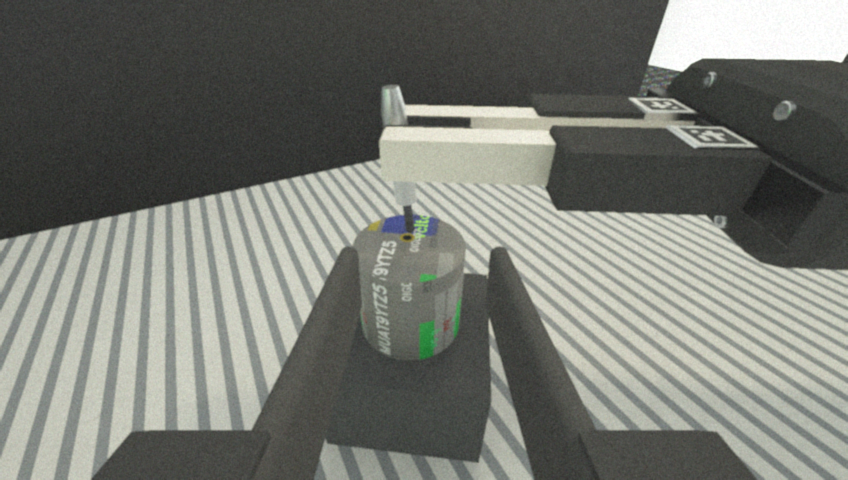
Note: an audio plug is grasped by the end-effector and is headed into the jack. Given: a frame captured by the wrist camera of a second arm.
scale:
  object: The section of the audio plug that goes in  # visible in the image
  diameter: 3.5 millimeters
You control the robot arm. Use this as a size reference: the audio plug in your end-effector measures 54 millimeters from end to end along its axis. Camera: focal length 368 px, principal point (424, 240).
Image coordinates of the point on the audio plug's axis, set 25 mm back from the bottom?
(402, 173)
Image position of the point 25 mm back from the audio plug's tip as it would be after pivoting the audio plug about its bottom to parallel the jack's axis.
(409, 173)
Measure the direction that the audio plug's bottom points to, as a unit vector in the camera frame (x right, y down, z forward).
[0.10, 0.81, 0.58]
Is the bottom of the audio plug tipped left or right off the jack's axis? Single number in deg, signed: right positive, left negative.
5.9
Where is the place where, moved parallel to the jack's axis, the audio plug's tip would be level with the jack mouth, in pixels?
(410, 237)
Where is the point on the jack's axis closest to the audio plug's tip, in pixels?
(407, 230)
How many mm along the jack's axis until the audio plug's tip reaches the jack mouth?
3.3 mm
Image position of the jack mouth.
(407, 237)
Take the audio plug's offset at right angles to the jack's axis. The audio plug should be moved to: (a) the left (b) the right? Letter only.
a
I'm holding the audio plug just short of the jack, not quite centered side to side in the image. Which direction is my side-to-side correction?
Leftward.
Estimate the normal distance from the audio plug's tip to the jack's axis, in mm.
1.4 mm
